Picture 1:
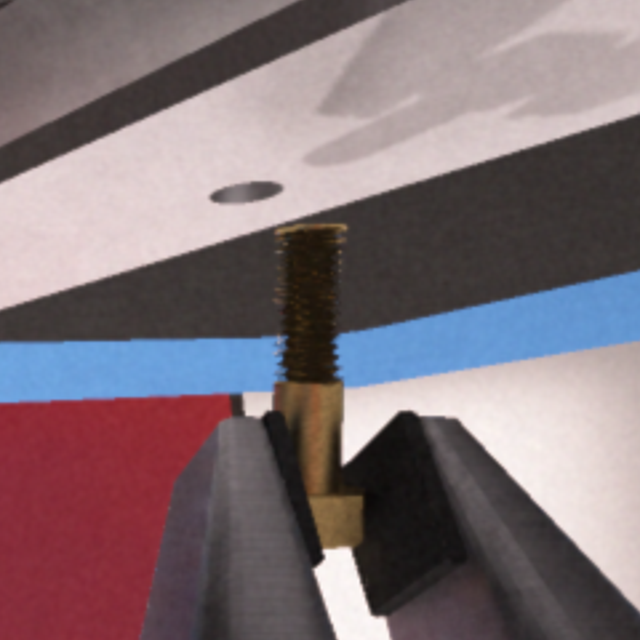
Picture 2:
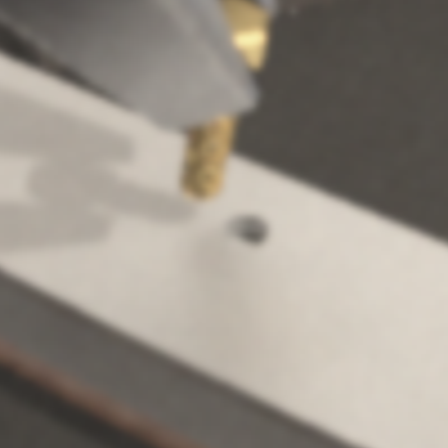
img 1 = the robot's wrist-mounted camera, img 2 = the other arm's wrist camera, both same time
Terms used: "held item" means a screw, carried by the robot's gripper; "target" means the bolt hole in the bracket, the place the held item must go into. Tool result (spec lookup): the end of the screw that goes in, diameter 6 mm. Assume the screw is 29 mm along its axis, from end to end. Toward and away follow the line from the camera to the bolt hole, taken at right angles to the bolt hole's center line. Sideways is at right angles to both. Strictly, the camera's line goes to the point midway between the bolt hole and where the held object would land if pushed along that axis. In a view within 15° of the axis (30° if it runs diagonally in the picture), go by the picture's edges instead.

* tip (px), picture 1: (310, 226)
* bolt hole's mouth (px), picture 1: (246, 193)
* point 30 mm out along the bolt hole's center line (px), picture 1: (261, 503)
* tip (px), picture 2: (200, 187)
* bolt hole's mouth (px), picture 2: (245, 231)
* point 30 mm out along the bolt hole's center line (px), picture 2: (227, 58)
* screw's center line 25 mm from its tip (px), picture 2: (225, 41)
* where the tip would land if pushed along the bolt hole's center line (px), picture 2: (203, 214)
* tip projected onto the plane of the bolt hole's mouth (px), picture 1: (307, 170)
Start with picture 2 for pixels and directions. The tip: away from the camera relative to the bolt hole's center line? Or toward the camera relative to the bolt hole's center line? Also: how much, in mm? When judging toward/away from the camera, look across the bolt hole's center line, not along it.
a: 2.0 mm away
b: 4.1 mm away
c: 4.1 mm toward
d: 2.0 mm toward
b
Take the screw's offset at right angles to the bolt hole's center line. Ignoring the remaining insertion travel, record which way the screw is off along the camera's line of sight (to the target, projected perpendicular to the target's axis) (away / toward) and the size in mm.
Away, 4.1 mm
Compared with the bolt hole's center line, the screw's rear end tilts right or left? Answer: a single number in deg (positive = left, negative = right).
-12
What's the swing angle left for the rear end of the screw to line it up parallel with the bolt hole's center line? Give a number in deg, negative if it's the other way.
12
